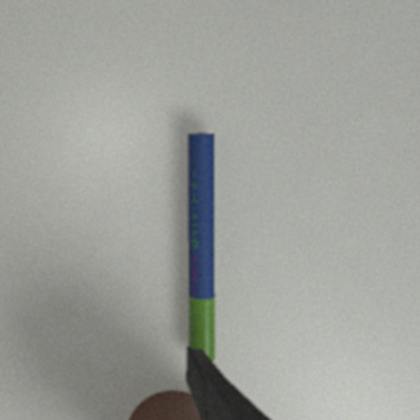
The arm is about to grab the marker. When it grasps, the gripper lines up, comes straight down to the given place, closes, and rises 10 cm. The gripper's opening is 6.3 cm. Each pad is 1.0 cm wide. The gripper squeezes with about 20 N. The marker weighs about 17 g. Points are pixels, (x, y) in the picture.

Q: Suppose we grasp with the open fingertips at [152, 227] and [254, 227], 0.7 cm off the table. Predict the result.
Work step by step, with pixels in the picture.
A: Way in: clear.
The fingers overlap it by 0.9 cm from their tips.
Width at the pads: 1.5 cm
Once gripped, the pads press on it head-on.
Weight: about 17 g
Center of mass: [201, 247], 1.2 cm horizontally from the middle of where it's gripped
The pads can hold that.
Answer: It's held firmly, and lifts cleanly.
